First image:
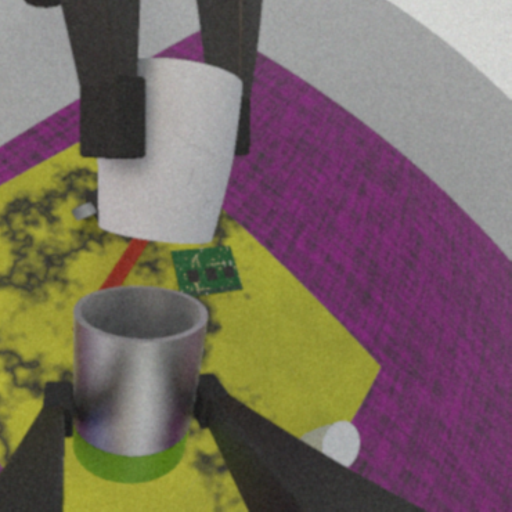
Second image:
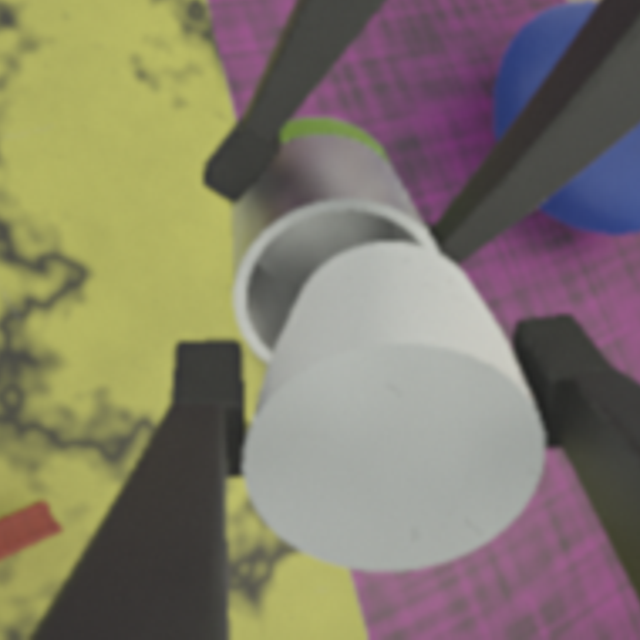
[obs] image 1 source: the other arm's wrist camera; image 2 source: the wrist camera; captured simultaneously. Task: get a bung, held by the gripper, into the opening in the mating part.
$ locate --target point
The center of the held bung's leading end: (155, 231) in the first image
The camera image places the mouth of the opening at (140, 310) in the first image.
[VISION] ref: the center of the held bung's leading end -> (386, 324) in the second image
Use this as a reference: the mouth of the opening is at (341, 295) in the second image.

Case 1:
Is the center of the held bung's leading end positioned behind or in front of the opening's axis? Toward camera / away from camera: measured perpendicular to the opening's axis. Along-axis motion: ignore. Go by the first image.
in front
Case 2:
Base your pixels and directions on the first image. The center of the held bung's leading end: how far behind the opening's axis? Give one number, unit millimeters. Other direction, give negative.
-6.6
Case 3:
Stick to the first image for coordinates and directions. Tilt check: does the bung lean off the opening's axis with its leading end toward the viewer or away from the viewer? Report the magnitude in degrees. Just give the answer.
5° toward
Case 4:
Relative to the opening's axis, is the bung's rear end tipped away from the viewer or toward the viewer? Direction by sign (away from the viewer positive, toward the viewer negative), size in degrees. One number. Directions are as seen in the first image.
5
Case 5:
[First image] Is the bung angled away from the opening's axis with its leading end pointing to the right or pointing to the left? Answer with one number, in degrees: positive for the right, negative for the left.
-6
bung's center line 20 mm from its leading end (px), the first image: (166, 139)
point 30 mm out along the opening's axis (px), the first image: (146, 189)
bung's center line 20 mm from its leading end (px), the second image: (391, 402)
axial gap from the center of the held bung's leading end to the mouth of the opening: 21.6 mm
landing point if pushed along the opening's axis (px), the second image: (363, 259)
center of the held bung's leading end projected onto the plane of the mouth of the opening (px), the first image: (149, 322)
